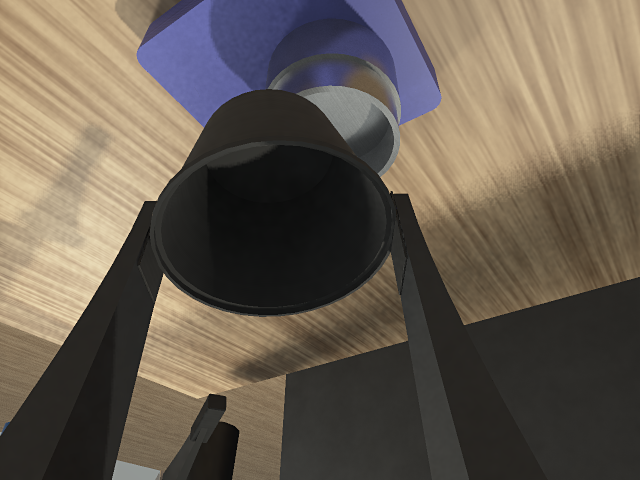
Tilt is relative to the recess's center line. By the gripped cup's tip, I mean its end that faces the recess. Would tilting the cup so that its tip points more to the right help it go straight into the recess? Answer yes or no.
yes

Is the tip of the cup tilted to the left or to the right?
The tip is tilted to the left.

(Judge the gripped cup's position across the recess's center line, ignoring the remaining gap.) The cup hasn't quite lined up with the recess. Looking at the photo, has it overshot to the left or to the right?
It has overshot to the left.

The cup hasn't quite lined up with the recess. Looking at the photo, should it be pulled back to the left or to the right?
It should be pulled back to the right.

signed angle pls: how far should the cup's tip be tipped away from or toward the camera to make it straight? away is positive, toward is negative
-7°

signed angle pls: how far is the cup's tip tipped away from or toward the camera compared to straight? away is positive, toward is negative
+7°

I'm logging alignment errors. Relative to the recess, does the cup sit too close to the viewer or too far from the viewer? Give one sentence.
It sits too close to the viewer.

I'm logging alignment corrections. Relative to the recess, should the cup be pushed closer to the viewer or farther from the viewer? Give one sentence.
It should be pushed farther from the viewer.

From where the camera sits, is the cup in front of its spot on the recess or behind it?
in front
